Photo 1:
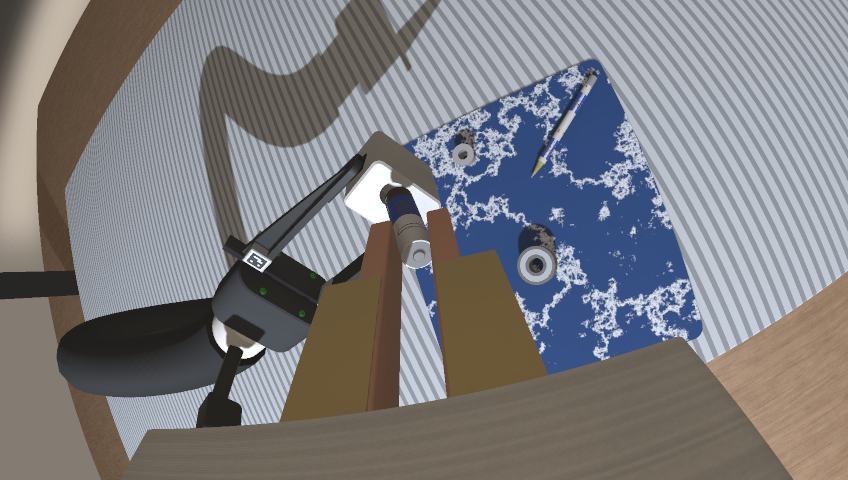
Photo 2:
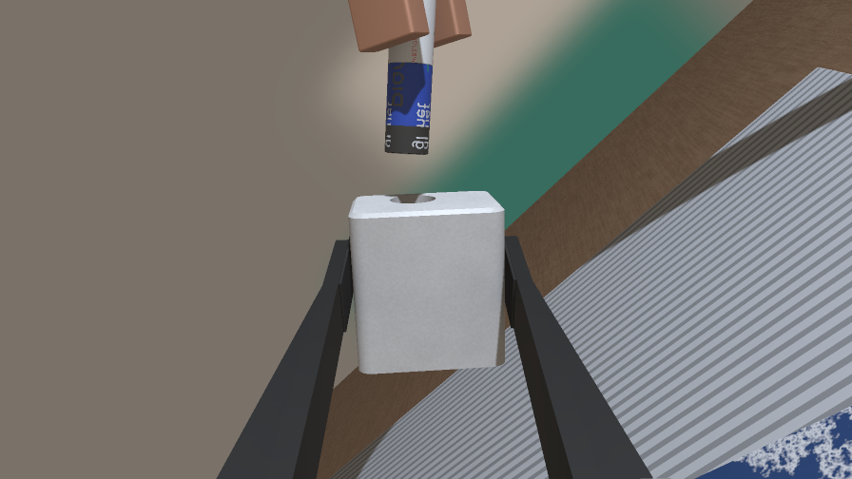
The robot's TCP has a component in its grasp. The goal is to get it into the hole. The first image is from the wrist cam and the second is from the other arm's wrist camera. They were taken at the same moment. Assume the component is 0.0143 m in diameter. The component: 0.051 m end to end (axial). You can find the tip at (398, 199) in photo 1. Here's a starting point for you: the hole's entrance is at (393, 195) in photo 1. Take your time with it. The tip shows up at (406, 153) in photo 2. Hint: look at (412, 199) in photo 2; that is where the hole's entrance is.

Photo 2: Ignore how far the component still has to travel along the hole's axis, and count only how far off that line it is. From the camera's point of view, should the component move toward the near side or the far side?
Toward the near side.
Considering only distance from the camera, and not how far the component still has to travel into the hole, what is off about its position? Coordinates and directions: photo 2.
It is too far from the camera
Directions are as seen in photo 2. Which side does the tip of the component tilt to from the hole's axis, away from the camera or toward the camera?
toward
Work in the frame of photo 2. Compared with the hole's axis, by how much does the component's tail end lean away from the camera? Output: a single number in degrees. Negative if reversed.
+4
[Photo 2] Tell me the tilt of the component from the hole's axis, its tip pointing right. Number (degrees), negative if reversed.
-5
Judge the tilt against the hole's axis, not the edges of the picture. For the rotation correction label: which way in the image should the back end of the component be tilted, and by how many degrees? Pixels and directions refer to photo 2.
Left, 5°
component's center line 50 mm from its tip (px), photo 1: (418, 255)
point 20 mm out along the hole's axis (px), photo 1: (394, 213)
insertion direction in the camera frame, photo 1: [-0.10, -0.54, 0.83]
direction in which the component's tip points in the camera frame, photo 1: [-0.21, -0.53, 0.82]
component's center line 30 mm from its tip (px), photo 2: (410, 58)
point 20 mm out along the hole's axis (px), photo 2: (410, 136)
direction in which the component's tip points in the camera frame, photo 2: [-0.05, 0.99, 0.16]
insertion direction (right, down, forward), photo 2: [0.04, 0.97, 0.24]
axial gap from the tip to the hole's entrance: 14.2 mm
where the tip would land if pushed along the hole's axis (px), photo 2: (408, 196)
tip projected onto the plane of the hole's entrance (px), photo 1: (397, 186)
